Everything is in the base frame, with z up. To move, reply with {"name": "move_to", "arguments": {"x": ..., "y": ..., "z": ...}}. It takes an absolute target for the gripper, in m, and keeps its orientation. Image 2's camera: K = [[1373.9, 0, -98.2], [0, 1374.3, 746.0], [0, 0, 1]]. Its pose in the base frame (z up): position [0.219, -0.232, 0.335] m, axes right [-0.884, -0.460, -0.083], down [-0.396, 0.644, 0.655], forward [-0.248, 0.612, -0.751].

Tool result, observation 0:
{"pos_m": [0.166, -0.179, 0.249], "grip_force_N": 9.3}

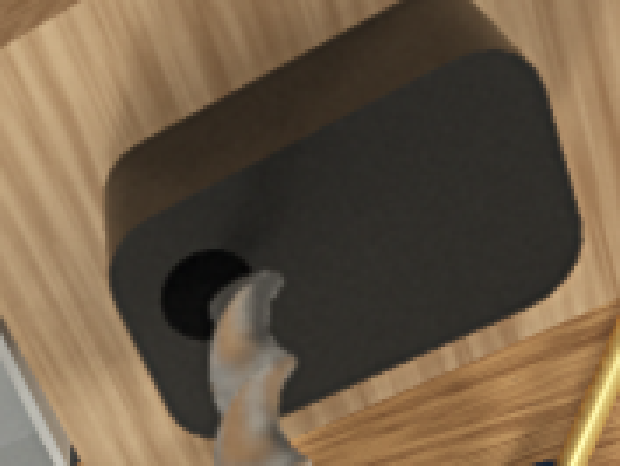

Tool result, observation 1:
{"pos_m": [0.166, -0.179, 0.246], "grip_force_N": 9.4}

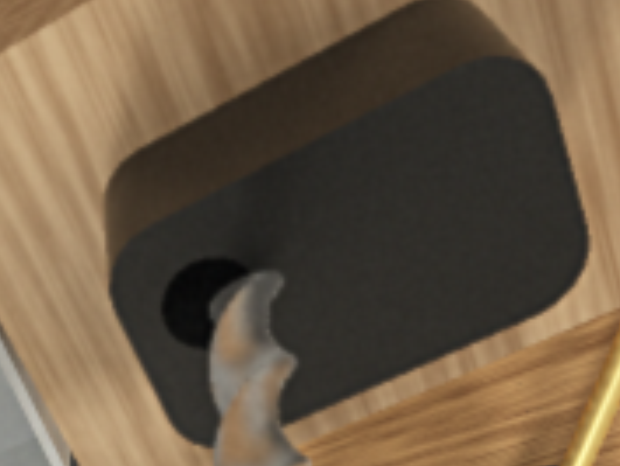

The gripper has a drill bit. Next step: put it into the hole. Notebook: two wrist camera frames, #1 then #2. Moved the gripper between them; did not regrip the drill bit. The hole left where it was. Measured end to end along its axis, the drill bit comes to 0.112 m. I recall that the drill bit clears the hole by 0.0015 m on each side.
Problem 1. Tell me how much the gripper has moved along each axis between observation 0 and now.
[0.000, 0.000, -0.003]
